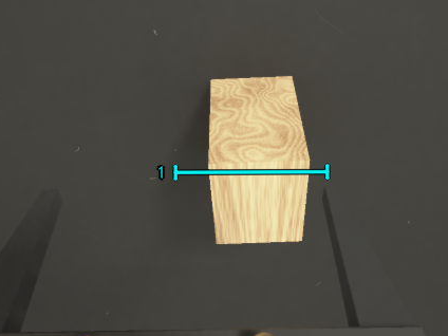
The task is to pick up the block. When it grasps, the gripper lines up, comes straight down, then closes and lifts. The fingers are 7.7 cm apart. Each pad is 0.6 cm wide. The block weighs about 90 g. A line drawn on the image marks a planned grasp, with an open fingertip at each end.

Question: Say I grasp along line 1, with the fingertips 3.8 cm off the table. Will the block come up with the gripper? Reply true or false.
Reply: true
